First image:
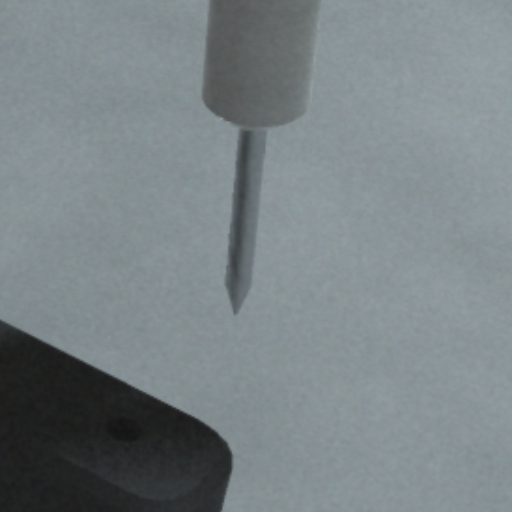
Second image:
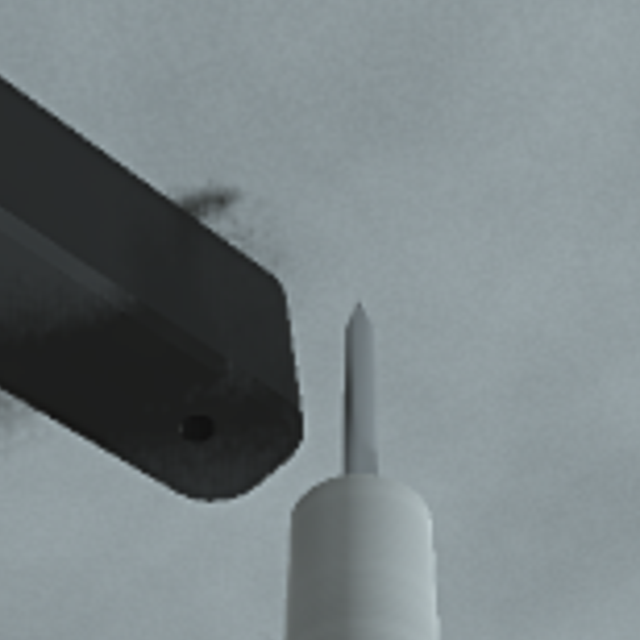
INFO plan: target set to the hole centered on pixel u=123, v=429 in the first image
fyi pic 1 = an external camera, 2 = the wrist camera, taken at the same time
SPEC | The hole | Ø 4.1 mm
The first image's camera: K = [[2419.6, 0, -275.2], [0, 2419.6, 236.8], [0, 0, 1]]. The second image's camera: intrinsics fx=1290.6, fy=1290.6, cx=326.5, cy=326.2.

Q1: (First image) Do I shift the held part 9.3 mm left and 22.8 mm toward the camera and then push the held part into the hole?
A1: Not yet. Swing the held part's rear end 6.4 degrees right and 3.0 degrees away from the camera, pivoting on its tip. Then make that move, and push it straight in.
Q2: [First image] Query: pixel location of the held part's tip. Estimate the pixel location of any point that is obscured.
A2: [235, 314]
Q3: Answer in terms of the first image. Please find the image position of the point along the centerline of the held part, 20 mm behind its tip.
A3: [248, 177]
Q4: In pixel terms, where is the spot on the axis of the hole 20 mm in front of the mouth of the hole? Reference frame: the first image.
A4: [154, 289]
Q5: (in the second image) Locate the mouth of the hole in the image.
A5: [197, 428]
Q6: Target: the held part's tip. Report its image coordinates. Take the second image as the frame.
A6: [360, 303]
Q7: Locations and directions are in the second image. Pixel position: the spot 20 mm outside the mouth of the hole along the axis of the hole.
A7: [202, 562]
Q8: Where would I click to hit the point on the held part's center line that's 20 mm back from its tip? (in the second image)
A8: [360, 434]
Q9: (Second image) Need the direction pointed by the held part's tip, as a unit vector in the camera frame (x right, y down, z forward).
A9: [0.02, -0.61, 0.80]
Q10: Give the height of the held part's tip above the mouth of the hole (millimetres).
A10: 2.1
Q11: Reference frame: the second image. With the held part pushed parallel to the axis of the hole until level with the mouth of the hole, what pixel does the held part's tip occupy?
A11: [357, 292]
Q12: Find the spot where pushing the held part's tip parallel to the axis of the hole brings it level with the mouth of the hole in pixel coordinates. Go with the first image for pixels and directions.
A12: [232, 327]
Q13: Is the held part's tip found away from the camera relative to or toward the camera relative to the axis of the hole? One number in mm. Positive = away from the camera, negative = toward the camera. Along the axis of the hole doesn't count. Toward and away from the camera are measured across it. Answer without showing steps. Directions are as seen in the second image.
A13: -16.1
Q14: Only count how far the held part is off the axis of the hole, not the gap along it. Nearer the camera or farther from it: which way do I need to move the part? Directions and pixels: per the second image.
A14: Farther from it.
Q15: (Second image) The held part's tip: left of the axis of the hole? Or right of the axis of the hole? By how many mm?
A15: 18.7 mm right
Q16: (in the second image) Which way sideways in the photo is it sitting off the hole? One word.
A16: right
